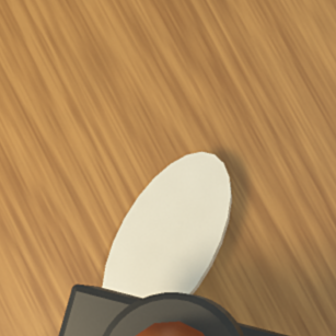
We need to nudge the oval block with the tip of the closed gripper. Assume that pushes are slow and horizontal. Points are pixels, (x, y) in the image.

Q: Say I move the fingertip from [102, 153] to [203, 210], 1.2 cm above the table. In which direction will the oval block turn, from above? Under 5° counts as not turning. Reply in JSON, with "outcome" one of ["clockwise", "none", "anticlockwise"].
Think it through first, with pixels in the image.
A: In the image, it goes mostly right.
The center of mass is at [169, 242].
The push's line passes above the center of mass.
Pushing right, above the center of mass, turns it clockwise.
Answer: {"outcome": "clockwise"}
